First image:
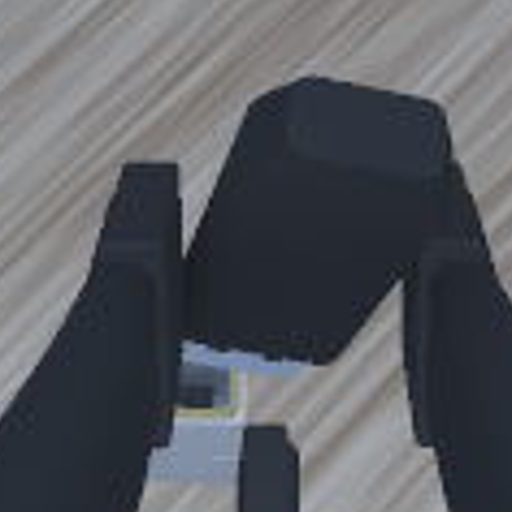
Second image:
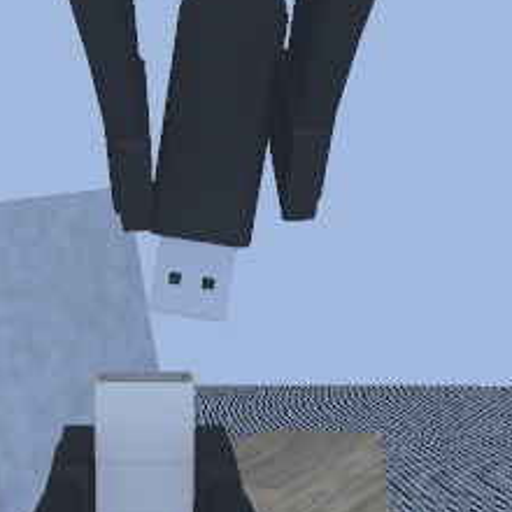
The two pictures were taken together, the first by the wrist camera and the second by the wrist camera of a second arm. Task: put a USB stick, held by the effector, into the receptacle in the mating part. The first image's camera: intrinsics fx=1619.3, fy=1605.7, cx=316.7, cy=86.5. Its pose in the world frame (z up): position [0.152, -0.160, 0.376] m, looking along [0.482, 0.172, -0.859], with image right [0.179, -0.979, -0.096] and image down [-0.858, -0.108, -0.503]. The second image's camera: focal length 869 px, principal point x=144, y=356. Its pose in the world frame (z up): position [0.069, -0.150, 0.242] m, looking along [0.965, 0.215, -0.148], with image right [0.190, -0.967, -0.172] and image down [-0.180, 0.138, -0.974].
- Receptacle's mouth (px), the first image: x=168, y=383
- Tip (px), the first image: x=237, y=349
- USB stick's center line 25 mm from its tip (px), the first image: x=290, y=259
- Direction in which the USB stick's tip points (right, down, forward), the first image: [-0.22, 0.45, 0.87]
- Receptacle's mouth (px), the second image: x=144, y=376
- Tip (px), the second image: x=186, y=314
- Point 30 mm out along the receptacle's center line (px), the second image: x=144, y=186
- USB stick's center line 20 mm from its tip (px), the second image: x=206, y=188
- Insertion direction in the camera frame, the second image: [0.00, 0.98, 0.18]
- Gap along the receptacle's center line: 10 mm
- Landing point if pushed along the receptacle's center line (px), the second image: x=186, y=376
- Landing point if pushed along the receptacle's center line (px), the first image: x=234, y=381
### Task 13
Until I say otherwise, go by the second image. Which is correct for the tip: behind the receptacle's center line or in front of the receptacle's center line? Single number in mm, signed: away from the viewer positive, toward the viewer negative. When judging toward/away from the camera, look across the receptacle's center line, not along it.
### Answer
1
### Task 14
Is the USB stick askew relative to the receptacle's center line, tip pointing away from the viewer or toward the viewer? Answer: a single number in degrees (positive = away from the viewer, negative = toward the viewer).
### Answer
1
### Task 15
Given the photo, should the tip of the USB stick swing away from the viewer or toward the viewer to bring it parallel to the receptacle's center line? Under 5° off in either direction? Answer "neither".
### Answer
neither
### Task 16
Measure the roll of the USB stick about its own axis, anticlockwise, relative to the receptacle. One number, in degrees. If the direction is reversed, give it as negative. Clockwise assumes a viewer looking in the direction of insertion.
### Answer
-7
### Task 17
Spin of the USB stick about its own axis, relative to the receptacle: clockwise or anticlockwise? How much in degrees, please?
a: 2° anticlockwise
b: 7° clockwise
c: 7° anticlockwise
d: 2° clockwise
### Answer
b
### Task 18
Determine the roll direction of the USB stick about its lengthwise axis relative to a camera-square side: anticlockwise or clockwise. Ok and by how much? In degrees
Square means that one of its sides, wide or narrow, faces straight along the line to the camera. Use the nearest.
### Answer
3° clockwise
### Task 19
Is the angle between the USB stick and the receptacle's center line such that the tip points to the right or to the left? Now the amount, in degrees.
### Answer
8° left
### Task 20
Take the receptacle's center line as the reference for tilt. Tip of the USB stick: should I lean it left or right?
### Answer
Right.
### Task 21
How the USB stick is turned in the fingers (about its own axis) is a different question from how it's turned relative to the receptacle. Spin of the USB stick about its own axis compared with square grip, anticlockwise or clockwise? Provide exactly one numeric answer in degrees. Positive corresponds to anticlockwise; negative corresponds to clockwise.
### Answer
-7
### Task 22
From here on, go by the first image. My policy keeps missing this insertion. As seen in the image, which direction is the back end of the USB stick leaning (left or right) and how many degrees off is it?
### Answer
Right, 8 degrees
